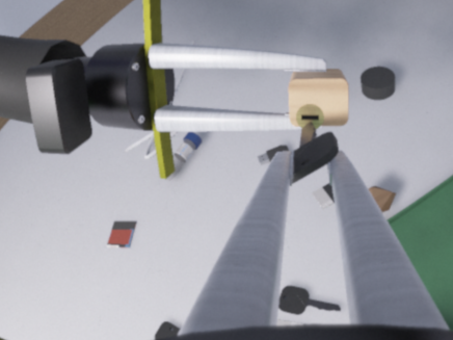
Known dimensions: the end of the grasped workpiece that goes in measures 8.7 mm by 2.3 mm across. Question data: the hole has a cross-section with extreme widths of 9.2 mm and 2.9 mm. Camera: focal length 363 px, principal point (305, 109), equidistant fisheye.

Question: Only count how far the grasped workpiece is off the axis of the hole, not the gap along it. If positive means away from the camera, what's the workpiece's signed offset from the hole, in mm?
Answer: +3.0 mm
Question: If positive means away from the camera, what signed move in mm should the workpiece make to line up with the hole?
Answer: -3.0 mm
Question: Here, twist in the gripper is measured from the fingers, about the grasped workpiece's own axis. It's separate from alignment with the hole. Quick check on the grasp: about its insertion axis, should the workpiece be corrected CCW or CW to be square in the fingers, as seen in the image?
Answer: CW
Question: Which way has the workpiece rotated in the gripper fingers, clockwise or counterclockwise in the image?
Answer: Counterclockwise
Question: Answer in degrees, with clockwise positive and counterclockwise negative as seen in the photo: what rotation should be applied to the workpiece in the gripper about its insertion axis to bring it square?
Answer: +32°
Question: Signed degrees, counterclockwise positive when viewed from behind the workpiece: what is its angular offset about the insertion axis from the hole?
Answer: +31
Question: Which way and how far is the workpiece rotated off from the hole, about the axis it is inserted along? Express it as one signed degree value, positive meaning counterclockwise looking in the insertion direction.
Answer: +31°
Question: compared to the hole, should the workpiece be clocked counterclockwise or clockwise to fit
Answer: clockwise
